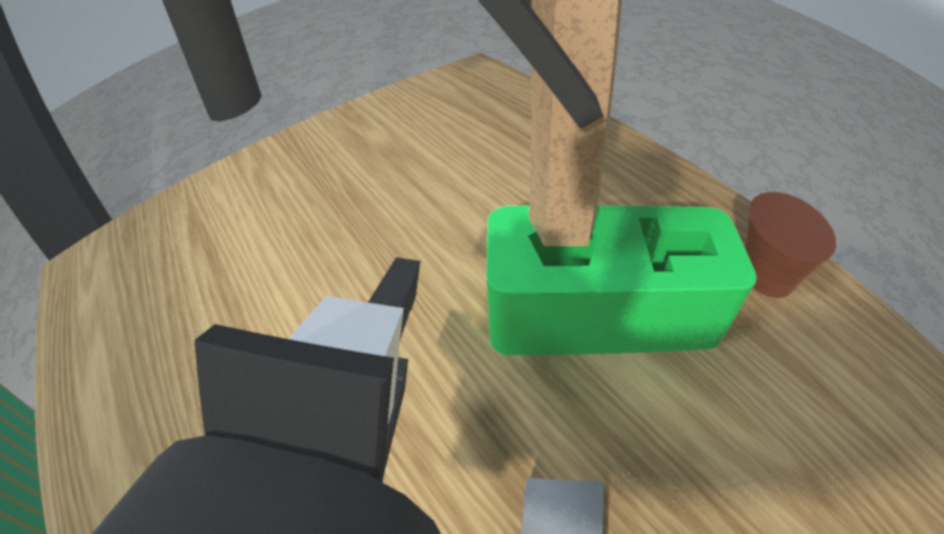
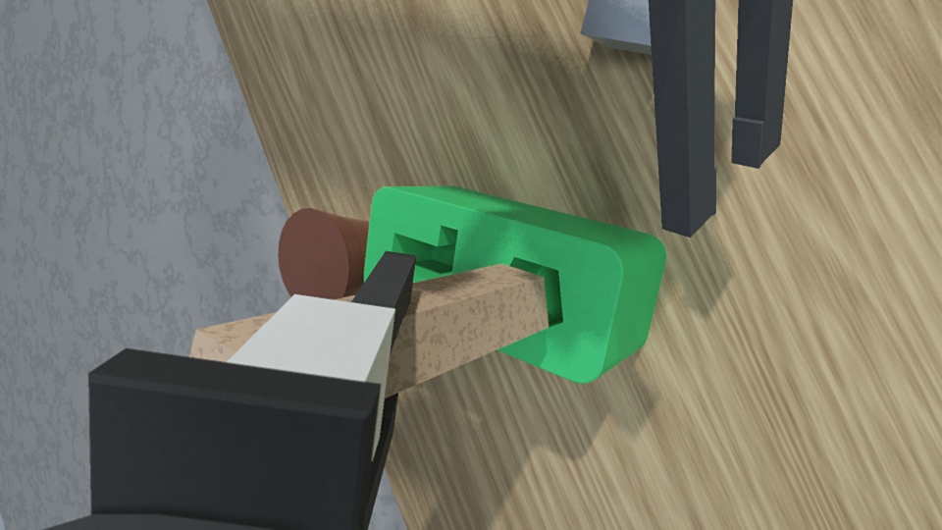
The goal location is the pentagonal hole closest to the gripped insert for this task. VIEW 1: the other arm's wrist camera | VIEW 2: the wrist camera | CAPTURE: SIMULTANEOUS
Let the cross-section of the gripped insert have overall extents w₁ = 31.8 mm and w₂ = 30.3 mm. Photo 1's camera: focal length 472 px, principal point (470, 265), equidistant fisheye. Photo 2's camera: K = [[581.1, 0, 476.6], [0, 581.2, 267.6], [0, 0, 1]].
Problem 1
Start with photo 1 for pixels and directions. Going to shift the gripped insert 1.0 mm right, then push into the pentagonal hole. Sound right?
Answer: Yes. It's already straight, so go ahead.
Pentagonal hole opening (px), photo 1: (563, 243)
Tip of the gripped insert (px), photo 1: (563, 224)
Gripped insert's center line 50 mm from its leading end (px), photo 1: (571, 132)
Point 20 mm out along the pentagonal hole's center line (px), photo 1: (567, 212)
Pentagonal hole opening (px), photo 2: (529, 296)
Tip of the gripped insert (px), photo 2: (516, 302)
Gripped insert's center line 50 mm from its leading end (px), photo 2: (438, 328)
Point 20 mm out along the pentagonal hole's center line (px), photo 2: (504, 305)
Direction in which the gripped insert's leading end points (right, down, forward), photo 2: [0.57, -0.12, 0.81]
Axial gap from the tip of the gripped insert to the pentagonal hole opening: 12.5 mm
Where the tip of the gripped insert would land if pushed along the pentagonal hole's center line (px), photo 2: (531, 297)
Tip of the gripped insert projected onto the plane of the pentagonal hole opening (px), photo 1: (561, 243)
